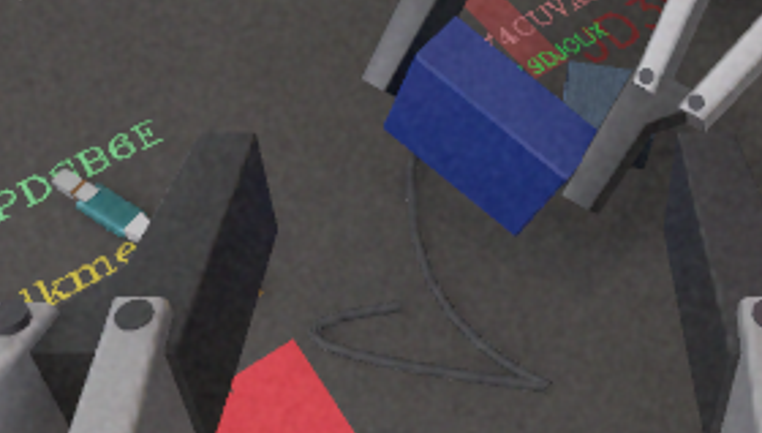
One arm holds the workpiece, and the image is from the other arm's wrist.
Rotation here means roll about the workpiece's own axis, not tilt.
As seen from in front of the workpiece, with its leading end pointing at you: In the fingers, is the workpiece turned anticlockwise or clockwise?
clockwise

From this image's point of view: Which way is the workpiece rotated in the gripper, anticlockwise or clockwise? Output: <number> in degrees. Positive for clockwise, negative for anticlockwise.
+15

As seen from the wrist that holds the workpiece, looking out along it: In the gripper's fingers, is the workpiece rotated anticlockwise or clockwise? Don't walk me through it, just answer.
anticlockwise
